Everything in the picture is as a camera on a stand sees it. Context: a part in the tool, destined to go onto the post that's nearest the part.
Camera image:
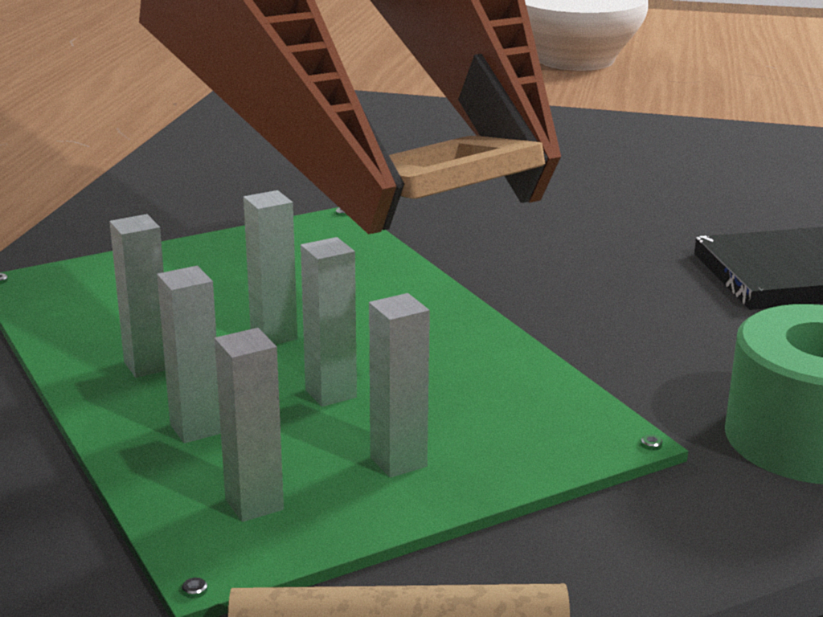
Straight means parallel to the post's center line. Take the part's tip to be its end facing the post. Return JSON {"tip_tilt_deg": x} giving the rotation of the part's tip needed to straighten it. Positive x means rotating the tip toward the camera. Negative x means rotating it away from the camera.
{"tip_tilt_deg": -11}
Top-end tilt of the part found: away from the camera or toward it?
The top end is tilted 11° away from the camera.
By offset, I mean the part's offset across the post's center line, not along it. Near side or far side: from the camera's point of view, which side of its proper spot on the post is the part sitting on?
Far side
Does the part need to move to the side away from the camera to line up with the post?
No
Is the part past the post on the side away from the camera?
Yes
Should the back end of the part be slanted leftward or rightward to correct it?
It should be slanted rightward.
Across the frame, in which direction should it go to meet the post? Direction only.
left
